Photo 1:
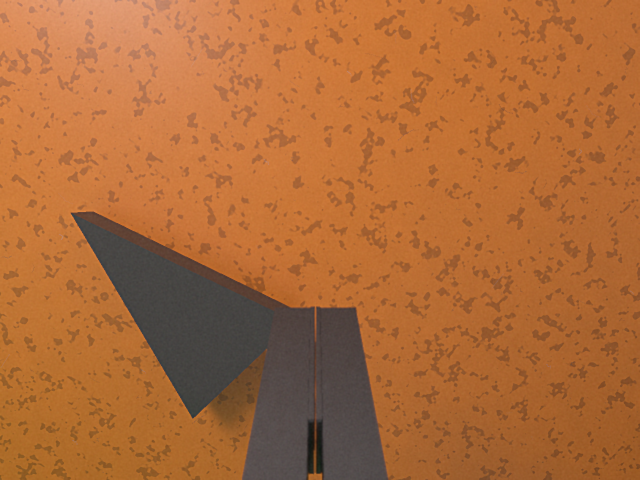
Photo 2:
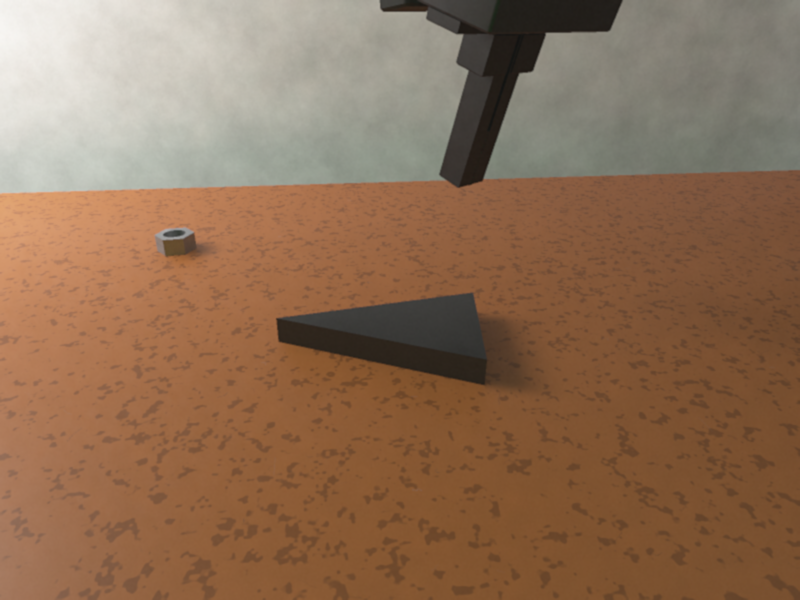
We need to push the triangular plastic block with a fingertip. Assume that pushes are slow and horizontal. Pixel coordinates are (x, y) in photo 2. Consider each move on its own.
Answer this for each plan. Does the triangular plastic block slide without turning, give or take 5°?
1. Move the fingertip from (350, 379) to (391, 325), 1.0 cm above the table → No
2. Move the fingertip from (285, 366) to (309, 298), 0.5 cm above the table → No
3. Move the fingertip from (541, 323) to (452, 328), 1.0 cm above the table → Yes
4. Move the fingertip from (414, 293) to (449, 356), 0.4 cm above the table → No
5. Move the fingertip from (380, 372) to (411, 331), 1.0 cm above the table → Yes
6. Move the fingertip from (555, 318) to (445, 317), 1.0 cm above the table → No
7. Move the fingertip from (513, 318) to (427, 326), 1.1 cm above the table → Yes
